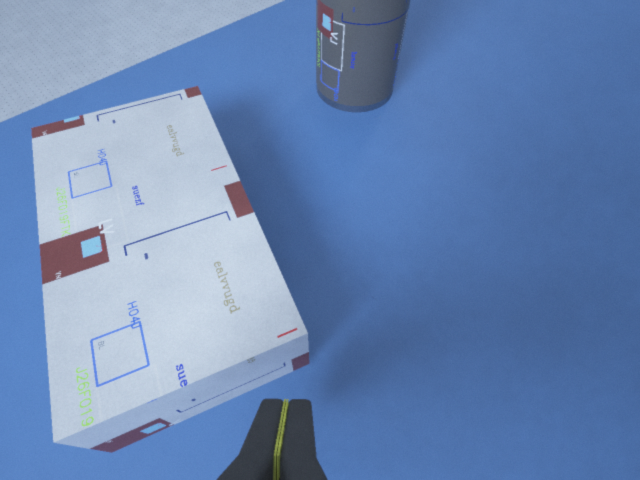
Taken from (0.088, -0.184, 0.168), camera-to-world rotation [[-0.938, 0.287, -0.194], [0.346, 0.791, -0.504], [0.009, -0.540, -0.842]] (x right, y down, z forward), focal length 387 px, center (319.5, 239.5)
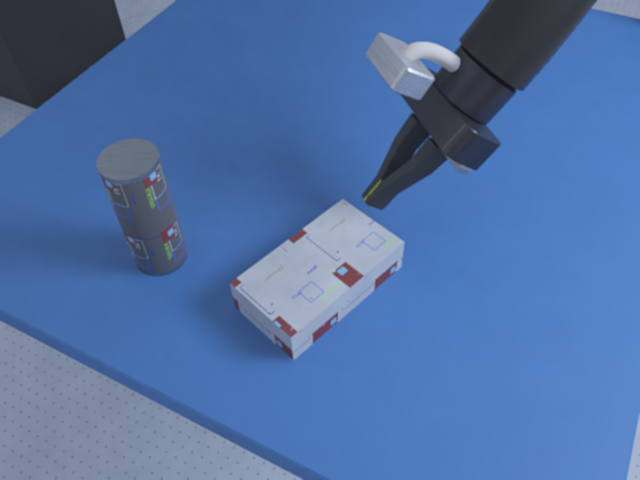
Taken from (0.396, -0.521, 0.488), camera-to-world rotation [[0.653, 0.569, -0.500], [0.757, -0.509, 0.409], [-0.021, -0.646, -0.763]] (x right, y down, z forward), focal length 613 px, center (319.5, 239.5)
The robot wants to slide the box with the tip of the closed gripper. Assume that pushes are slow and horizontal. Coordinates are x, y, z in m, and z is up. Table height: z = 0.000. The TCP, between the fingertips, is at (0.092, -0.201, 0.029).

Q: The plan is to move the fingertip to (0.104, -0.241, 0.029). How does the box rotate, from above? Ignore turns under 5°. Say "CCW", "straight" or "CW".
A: straight
